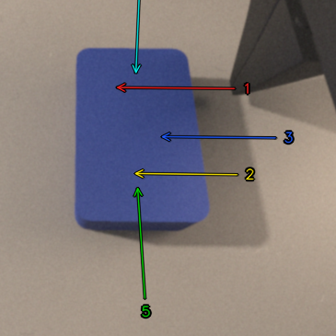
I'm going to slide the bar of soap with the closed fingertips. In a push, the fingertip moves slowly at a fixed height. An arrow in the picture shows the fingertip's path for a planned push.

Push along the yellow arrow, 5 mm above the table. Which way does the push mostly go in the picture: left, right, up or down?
left

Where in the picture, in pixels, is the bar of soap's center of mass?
(132, 136)

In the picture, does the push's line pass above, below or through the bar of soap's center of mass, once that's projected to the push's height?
Below it

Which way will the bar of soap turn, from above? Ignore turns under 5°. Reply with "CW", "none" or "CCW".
CW
